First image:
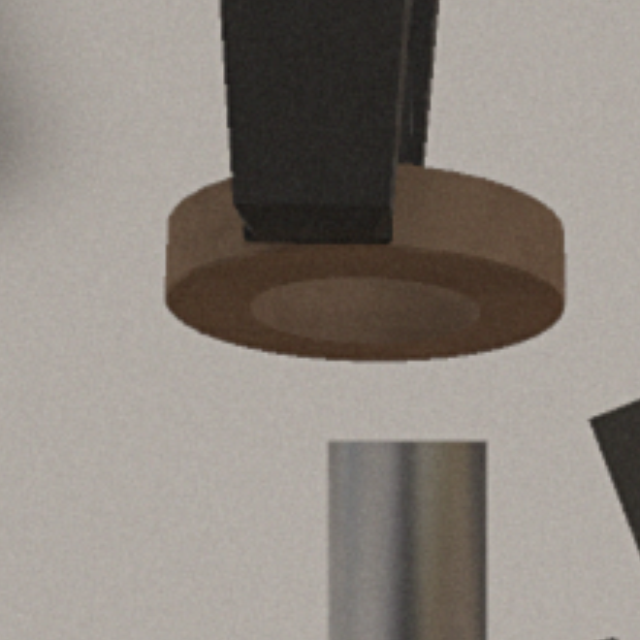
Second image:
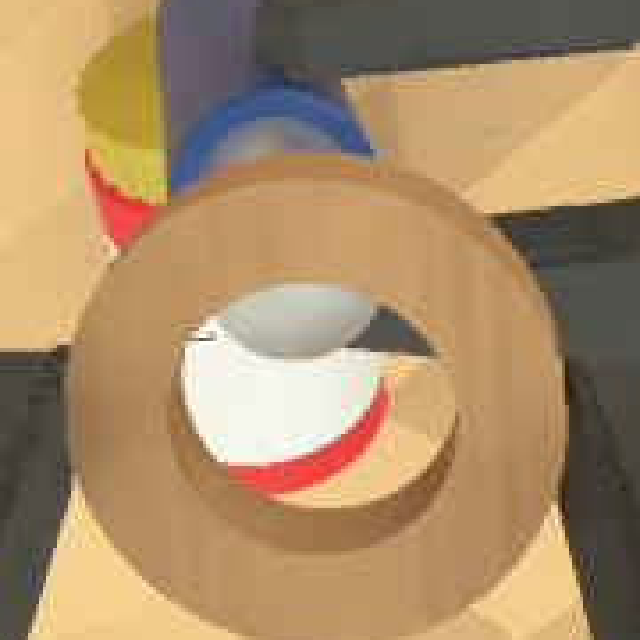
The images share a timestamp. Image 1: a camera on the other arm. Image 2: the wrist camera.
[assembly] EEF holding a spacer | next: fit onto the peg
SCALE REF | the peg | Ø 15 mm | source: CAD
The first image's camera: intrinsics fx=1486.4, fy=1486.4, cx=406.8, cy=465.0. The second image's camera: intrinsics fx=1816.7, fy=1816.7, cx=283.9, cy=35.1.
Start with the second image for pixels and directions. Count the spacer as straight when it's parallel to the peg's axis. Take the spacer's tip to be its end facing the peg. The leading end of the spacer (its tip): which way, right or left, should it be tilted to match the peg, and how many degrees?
Left, 10.8°

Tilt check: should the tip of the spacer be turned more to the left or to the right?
left

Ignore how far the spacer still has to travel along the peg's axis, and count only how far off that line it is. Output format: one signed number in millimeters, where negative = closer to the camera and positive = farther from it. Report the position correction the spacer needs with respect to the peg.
-4

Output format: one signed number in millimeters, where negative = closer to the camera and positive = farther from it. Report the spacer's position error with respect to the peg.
4

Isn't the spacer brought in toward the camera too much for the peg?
No

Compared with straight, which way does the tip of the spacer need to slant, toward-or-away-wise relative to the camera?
Toward the camera

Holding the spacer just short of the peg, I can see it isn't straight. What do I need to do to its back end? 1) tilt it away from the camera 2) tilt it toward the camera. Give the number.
1
